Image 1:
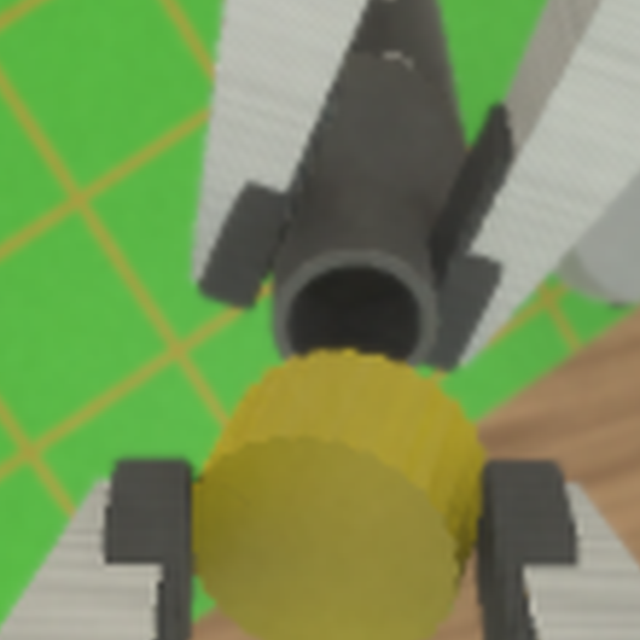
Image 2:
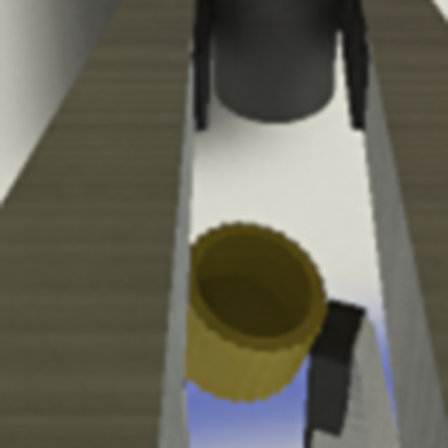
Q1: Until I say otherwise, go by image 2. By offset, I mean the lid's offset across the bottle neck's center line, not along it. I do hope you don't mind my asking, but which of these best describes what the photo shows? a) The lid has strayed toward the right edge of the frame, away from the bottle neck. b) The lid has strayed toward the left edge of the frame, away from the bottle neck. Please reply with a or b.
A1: b

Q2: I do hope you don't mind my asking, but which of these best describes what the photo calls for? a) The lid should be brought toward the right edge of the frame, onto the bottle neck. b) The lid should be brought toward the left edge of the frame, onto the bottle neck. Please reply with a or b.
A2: a

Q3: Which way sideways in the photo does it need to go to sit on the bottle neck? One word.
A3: right

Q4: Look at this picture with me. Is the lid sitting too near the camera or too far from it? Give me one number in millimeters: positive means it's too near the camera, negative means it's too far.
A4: +4.9 mm

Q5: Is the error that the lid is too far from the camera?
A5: No

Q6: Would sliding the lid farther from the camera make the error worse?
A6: No

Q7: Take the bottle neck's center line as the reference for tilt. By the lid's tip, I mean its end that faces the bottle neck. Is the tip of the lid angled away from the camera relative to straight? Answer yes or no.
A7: no

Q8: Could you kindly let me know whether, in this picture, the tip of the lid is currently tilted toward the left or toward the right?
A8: The tip is tilted toward the right.
